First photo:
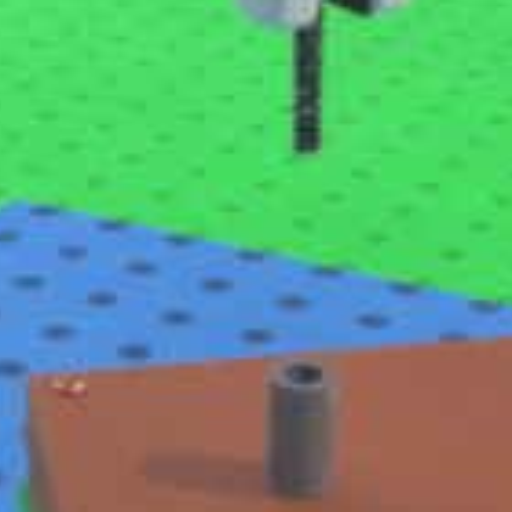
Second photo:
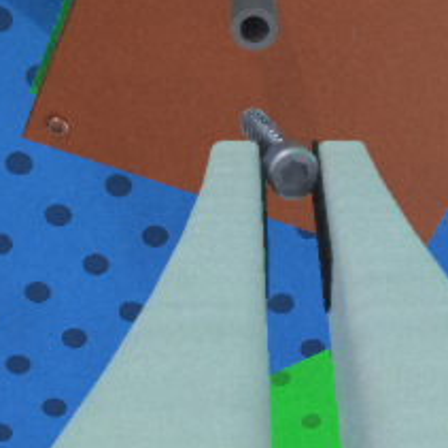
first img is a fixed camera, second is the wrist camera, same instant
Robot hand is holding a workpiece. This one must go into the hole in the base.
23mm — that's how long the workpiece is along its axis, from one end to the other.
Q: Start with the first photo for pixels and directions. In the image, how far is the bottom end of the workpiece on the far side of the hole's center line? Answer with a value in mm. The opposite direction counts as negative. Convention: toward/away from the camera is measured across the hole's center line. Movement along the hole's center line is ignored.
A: 0
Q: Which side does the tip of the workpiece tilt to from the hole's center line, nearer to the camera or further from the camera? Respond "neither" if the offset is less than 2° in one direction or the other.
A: nearer
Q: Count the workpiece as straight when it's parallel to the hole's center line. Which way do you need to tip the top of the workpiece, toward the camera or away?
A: toward
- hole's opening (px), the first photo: (302, 373)
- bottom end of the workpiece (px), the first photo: (306, 154)
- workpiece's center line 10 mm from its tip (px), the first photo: (308, 63)
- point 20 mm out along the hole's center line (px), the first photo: (309, 214)
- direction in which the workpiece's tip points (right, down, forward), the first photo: [-0.01, 1.00, 0.02]
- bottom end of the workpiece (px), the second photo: (252, 121)
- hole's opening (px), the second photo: (254, 29)
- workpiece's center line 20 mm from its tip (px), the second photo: (287, 165)
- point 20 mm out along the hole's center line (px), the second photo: (256, 93)
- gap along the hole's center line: 27 mm
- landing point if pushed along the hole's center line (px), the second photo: (250, 29)
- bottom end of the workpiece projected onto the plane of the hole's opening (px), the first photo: (298, 375)
